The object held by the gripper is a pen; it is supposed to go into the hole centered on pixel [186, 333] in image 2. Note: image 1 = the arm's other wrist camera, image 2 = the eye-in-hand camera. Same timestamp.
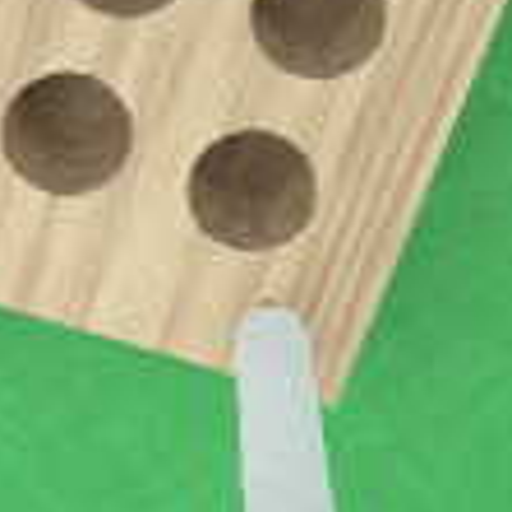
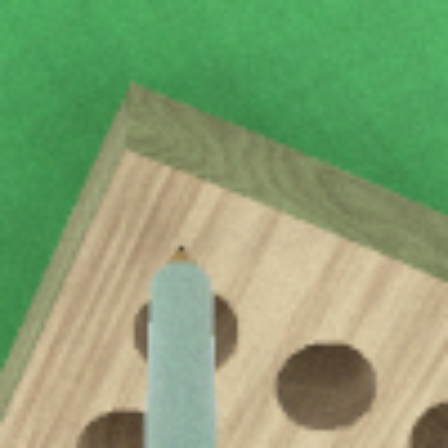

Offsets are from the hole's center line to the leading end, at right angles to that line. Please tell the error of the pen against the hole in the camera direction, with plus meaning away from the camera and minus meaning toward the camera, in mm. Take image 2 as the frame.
-12 mm

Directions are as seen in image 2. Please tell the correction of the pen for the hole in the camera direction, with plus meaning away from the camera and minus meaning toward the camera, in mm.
+12 mm

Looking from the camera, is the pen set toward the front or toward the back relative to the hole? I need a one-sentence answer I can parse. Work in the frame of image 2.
It is set toward the front.
